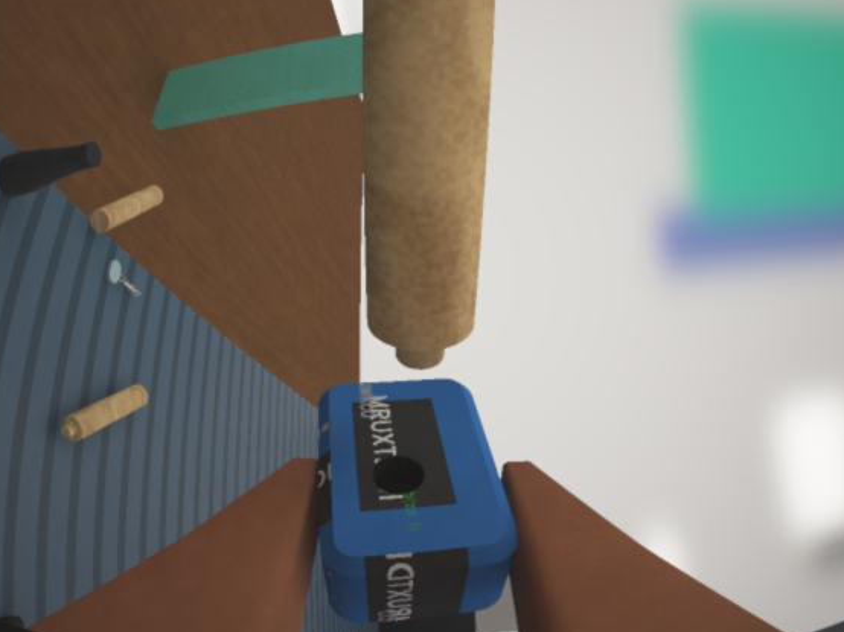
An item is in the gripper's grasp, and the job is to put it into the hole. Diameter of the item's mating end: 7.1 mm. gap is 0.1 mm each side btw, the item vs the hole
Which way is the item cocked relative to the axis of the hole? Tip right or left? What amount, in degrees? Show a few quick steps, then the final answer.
Tip at [419, 355]
30 mm back along its center line: [425, 150]
If it were straight, that would be at [429, 151]
The difference has a component of 4.9 px left
At about 8.33 px/mm, that's 4.9 / 8.33 = 0.6 mm
Its tail end leans asin(0.6 / 30) = 1° that way, so its tip points right
Answer: right, 1°

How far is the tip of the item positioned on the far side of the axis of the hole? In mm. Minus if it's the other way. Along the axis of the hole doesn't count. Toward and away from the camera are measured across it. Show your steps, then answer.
Tip at [419, 355], hole at [397, 474]
Gap along the axis ≈ 14.0 mm
Pushed straight in, it lands at [416, 425]
Its miss has a component of 49.6 px away from the camera
Scale that way ≈ 4.67 px/mm
Offset = 49.6 / 4.67 = 10.6 mm
Answer: 10.6

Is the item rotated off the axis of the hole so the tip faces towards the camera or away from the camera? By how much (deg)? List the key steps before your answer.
Tip at [419, 355]
30 mm back along its center line: [425, 150]
If it were straight, that would be at [429, 151]
The difference has a component of 0.7 px away from the camera
At about 2.19 px/mm, that's 0.7 / 2.19 = 0.3 mm
Its tail end leans asin(0.3 / 30) = 1° that way, so its tip points towards the camera
Answer: towards, 1°

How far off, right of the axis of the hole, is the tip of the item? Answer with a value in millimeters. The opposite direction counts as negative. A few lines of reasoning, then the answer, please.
Tip at [419, 355], hole at [397, 474]
Gap along the axis ≈ 14.0 mm
Pushed straight in, it lands at [416, 425]
Its miss has a component of 16.6 px right
Scale that way ≈ 6.58 px/mm
Offset = 16.6 / 6.58 = 2.5 mm
Answer: 2.5
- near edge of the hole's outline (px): [396, 493]
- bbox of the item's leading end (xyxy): [395, 341, 444, 370]
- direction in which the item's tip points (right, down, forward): [-0.02, 0.89, 0.46]
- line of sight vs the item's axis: 54°
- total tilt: 1°
